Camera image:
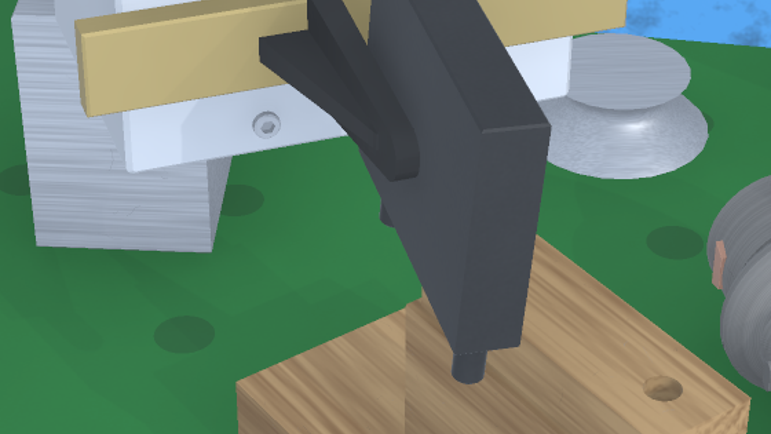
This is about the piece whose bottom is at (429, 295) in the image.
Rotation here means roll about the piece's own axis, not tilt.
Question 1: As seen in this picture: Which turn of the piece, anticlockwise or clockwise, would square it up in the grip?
anticlockwise
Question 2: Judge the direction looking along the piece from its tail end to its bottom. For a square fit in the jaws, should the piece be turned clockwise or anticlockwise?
anticlockwise
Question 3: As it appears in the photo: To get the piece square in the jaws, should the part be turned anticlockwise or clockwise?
anticlockwise
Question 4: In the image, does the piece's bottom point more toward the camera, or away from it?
away
